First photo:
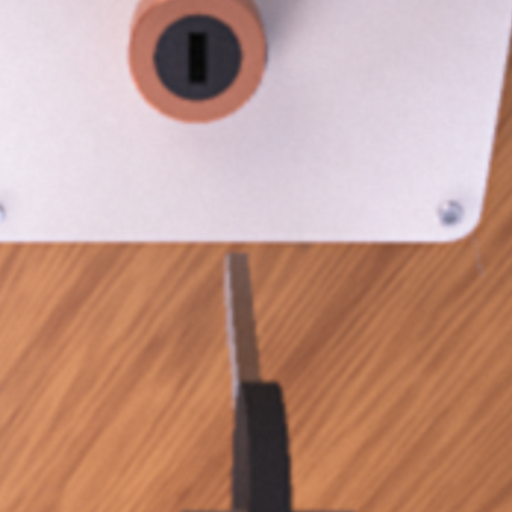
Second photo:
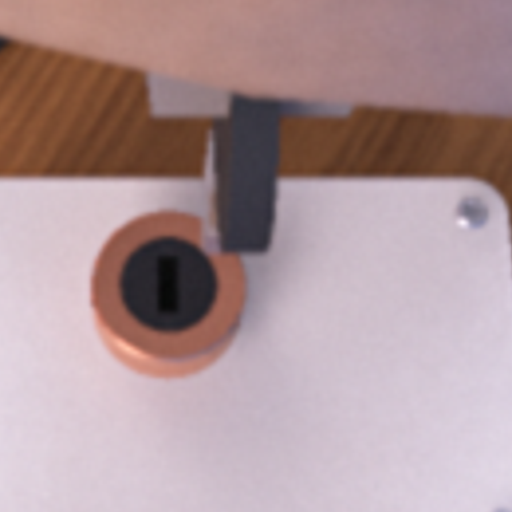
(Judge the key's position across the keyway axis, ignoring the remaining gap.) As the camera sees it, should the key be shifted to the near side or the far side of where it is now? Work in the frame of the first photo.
the near side
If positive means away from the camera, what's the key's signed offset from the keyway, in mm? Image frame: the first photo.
+9.0 mm
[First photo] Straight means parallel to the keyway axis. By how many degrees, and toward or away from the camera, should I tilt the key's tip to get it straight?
4 degrees, away from the camera.
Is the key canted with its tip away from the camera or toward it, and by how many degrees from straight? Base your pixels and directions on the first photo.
Tip toward the camera, 4°
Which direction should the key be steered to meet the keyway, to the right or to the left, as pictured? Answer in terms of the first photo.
It should be steered to the left.
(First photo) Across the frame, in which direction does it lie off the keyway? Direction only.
right
